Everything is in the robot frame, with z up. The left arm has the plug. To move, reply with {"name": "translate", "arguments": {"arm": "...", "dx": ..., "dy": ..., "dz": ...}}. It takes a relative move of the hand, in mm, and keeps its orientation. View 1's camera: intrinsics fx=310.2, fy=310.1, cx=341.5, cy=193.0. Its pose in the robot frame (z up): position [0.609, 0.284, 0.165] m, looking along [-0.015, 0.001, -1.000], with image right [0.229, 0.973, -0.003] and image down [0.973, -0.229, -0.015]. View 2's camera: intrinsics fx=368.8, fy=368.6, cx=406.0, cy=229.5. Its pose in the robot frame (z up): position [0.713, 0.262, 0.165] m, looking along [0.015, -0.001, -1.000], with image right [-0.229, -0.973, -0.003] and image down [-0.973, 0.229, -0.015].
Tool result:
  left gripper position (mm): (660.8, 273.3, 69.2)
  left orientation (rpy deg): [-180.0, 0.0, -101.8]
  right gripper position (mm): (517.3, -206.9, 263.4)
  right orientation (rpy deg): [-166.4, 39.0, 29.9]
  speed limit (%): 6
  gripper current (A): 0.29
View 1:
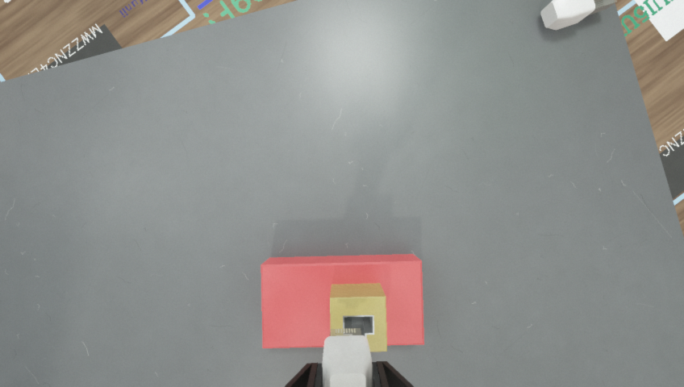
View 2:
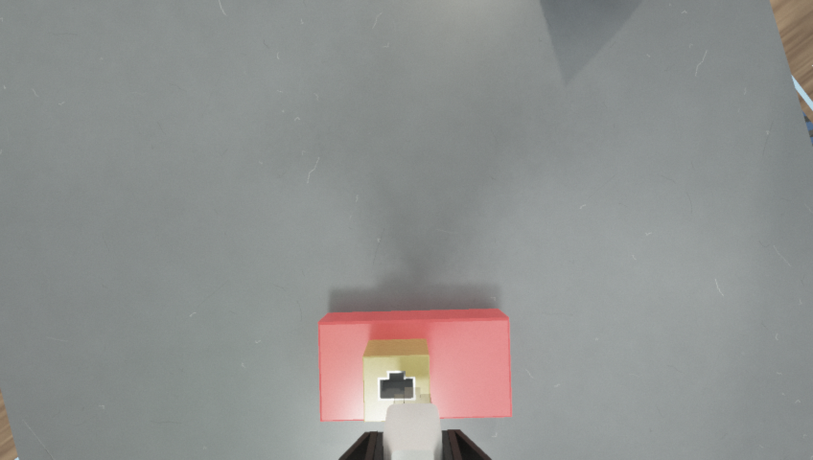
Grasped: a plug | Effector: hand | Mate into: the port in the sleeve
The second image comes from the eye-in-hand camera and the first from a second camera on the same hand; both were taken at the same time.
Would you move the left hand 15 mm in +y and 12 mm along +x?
{"name": "translate", "arguments": {"arm": "left", "dx": 12.0, "dy": 15.0, "dz": 0.0}}
